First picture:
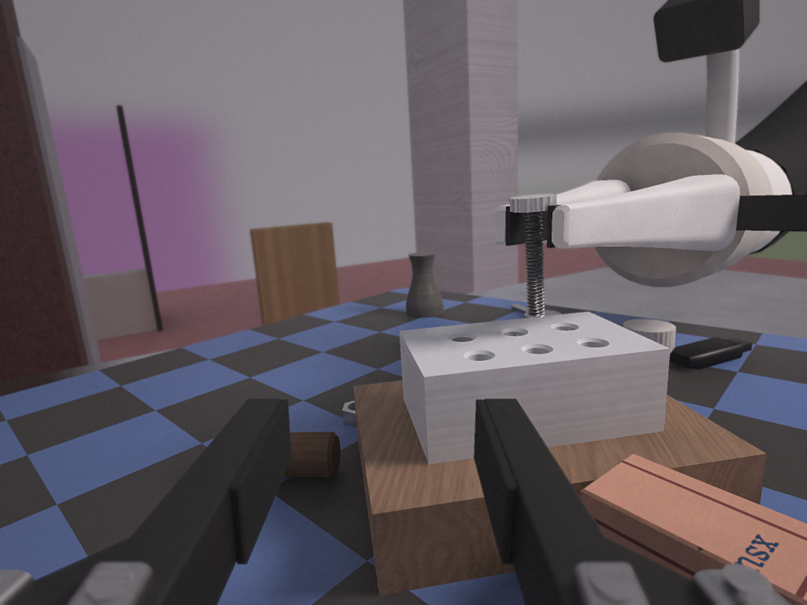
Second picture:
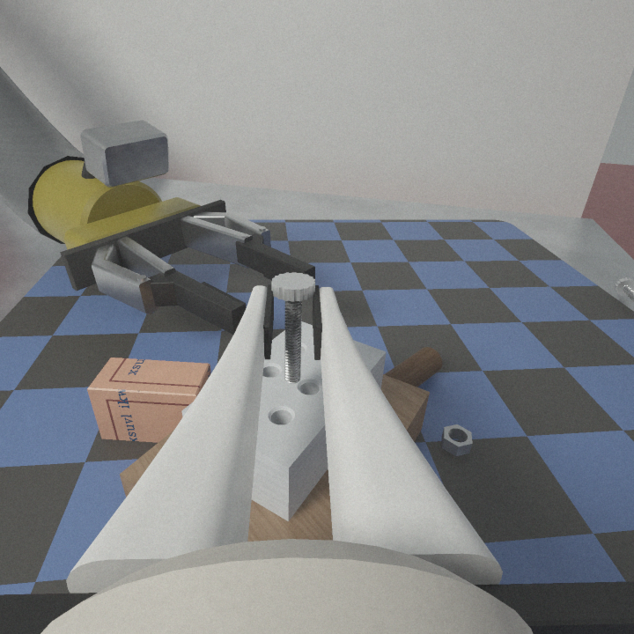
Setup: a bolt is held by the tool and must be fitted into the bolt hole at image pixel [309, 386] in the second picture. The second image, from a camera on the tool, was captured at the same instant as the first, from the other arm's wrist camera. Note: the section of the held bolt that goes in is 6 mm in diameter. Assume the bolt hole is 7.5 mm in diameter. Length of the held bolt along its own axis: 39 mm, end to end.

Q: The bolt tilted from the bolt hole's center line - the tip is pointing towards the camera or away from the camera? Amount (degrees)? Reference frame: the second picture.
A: 3 degrees towards
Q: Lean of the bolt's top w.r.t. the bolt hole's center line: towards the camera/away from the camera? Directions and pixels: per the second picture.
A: away
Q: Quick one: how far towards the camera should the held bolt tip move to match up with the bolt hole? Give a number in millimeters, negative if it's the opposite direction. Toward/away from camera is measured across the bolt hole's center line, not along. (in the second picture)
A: -3
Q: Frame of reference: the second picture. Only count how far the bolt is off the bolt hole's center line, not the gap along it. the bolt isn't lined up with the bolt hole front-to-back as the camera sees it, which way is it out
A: forward, toward the camera
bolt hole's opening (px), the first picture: (514, 332)
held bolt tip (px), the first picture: (535, 315)
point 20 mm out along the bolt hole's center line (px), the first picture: (514, 274)
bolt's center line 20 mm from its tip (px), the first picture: (534, 257)
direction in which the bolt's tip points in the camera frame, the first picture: [0.10, 0.96, 0.27]
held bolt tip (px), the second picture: (292, 379)
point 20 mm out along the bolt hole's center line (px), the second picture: (311, 343)
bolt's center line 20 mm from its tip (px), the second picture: (293, 332)
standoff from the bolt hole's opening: 6 mm
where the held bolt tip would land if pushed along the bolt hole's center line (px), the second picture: (292, 392)
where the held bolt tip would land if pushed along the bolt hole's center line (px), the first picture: (535, 333)
